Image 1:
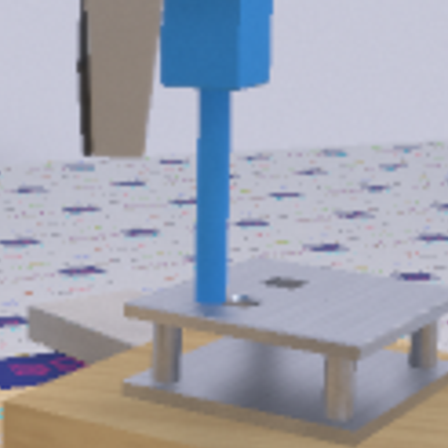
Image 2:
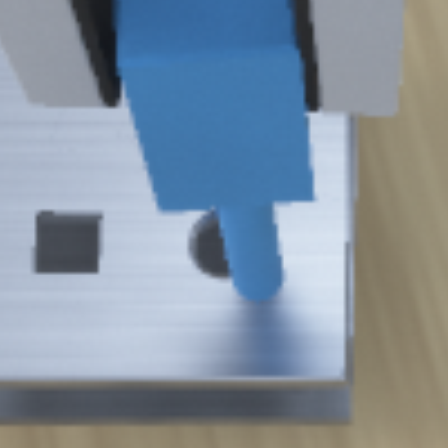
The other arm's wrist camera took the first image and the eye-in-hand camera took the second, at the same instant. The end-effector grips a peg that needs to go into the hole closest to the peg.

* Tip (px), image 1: (210, 300)
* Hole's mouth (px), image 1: (239, 300)
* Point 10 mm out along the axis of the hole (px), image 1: (242, 243)
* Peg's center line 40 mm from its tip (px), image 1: (216, 62)
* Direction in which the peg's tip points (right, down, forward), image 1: [-0.01, 0.97, 0.24]
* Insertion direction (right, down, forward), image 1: [-0.03, 0.97, 0.24]
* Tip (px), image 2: (258, 276)
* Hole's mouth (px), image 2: (227, 242)
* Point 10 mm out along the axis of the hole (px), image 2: (218, 206)
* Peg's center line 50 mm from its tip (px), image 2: (220, 71)
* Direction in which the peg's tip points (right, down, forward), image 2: [-0.02, 0.32, 0.95]
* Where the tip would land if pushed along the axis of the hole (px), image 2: (258, 277)
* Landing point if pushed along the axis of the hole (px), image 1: (210, 301)

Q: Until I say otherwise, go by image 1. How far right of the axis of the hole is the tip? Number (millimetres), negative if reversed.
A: -5

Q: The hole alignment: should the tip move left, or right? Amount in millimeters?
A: Right, 5 mm

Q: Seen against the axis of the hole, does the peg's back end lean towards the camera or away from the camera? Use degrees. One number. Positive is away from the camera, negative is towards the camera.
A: -0.1

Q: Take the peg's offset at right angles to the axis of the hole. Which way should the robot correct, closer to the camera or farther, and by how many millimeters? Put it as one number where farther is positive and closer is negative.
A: +1 mm

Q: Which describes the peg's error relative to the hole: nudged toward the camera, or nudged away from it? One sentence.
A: It's nudged toward the camera.
